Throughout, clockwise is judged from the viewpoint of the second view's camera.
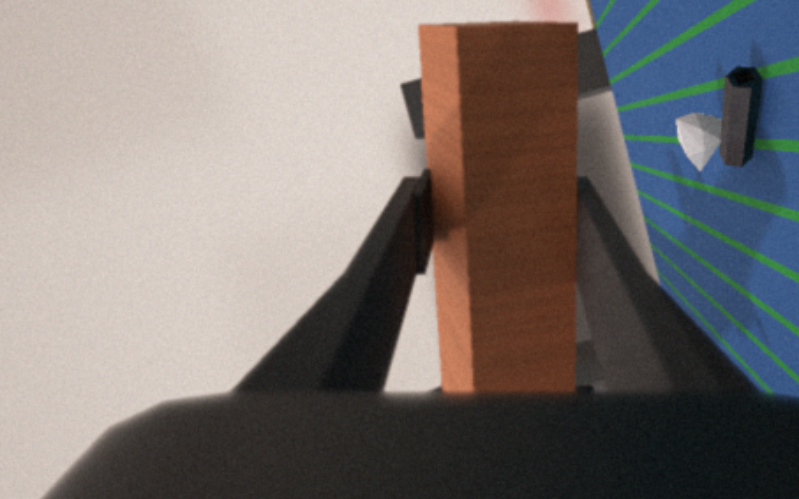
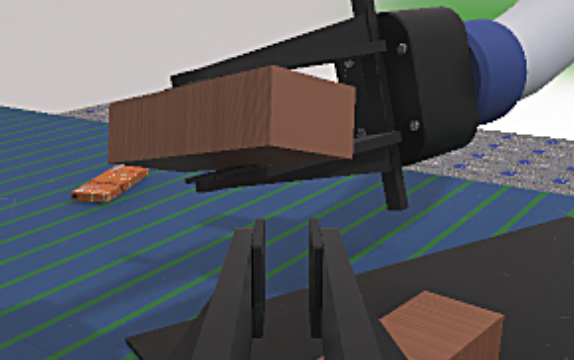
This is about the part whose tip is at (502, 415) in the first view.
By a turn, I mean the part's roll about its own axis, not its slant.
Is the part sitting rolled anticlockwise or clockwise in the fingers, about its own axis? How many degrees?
17 degrees clockwise
